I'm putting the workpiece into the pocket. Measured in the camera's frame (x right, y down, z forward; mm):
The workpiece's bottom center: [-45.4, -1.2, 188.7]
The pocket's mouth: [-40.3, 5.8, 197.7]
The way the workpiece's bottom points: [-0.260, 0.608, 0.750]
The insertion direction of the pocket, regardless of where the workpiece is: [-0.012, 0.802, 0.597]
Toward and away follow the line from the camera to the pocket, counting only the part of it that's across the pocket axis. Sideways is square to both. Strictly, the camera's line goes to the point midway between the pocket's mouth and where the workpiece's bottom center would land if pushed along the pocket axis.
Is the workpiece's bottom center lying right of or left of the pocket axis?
Left

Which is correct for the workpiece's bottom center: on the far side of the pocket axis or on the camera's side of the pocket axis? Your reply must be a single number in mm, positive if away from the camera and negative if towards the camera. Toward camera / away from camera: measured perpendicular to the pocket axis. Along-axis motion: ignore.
-1.6

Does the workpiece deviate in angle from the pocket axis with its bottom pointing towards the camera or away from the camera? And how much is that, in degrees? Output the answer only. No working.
17.5° away

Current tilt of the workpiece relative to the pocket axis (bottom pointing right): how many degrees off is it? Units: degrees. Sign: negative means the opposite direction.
-10.3
